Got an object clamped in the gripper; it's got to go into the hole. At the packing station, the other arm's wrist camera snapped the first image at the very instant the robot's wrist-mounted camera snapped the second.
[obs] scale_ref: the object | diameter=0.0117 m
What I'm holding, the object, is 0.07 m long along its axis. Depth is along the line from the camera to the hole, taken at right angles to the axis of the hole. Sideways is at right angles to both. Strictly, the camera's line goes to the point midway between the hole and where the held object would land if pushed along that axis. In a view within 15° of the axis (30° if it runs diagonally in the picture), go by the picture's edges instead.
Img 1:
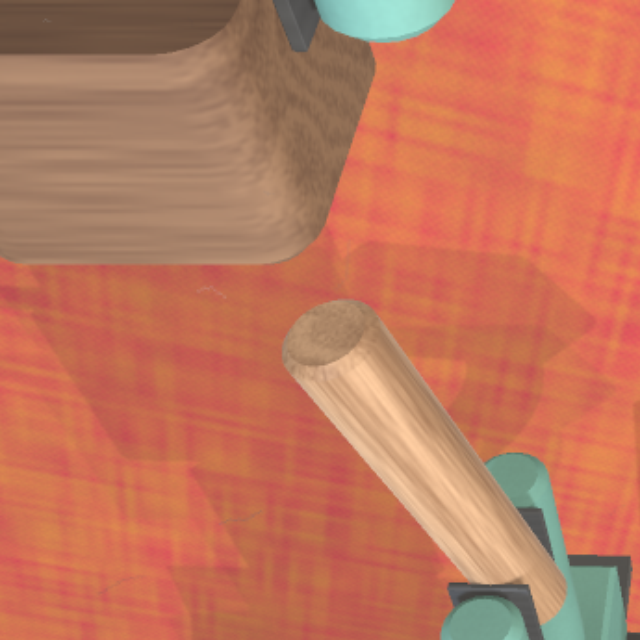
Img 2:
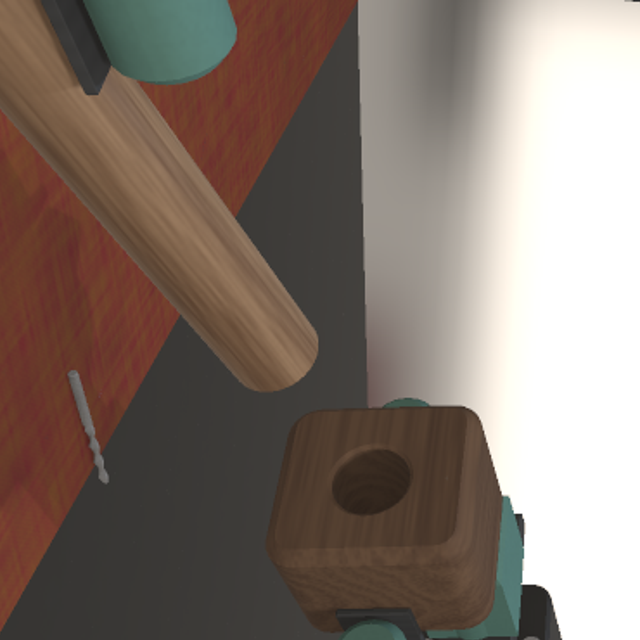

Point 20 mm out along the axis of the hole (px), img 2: (335, 399)
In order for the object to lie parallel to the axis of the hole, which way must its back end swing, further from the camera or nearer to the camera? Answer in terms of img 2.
Further
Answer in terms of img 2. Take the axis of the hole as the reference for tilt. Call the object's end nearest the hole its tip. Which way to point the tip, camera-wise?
Toward the camera.
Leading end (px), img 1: (325, 333)
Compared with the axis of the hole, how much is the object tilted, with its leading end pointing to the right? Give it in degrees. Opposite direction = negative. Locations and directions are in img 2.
8
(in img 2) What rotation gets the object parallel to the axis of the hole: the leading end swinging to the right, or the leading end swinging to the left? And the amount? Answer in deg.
Left, 8°
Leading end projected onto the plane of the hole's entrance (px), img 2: (338, 481)
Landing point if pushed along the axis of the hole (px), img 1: (227, 124)
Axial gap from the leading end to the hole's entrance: 29.6 mm
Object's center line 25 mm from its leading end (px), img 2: (189, 244)
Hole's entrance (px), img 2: (370, 479)
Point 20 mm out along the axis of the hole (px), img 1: (283, 306)
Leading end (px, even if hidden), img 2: (279, 357)
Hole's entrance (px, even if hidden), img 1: (210, 158)
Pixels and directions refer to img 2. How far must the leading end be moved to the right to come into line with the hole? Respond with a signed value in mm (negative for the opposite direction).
4.4
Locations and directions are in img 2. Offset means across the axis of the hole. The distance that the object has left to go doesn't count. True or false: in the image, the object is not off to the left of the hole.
False
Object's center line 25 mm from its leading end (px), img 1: (416, 449)
